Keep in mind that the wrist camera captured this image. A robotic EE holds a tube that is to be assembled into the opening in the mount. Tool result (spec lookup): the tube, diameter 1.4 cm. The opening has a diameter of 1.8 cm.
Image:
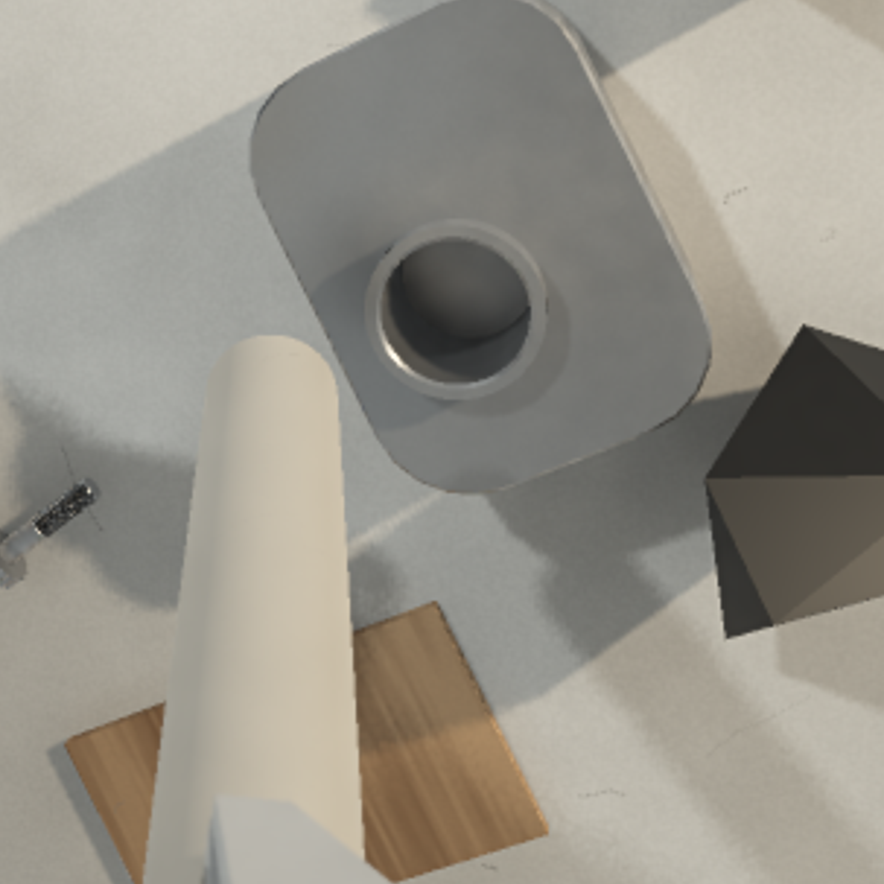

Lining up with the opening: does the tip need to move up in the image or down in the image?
Up
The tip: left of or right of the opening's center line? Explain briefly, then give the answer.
Tip at x=271, y=395, opening at x=454, y=313
Gap along the axis ≈ 31.7 mm
Pushed straight in, it lands at x=317, y=331
Its miss has a component of 136.3 px left
Scale that way ≈ 8.18 px/mm
Offset = 136.3 / 8.18 = 16.7 mm
Answer: Left
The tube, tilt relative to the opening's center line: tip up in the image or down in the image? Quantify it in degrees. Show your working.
Tip at x=271, y=395
50 mm back along its center line: x=262, y=658
If it were straight, that would be at x=155, y=558
The difference has a component of 94.1 px down in the image
At about 12.13 px/mm, that's 94.1 / 12.13 = 7.8 mm
Its rear end leans asin(7.8 / 50) = 9° that way, so its tip points up in the image
Answer: 9 degrees up
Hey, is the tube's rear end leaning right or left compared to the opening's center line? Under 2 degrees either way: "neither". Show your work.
Tip at x=271, y=395
50 mm back along its center line: x=262, y=658
If it were straight, that would be at x=155, y=558
The difference has a component of 105.3 px right
At about 12.63 px/mm, that's 105.3 / 12.63 = 8.3 mm
Its rear end leans asin(8.3 / 50) = 10° that way, so its tip points left
Answer: Right
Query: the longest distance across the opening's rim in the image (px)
151
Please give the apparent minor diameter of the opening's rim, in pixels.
143
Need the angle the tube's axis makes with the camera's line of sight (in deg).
24
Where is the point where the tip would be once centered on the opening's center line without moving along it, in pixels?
x=431, y=376
